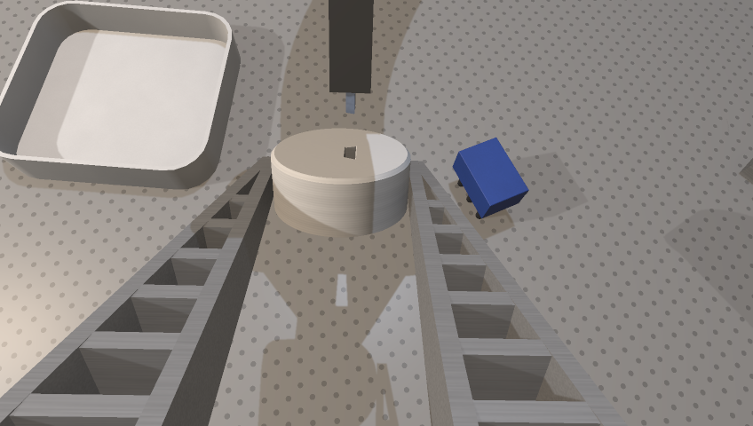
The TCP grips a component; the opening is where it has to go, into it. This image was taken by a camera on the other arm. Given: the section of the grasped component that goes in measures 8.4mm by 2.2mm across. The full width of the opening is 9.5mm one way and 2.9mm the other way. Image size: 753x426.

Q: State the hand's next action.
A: It's lined up and straight, so push it straight in.
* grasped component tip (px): (350, 109)
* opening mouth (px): (350, 152)
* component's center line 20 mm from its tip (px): (351, 26)
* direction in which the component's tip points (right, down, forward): [-0.04, 0.87, 0.49]
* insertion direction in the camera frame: [-0.04, 0.87, 0.49]
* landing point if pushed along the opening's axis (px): (350, 152)
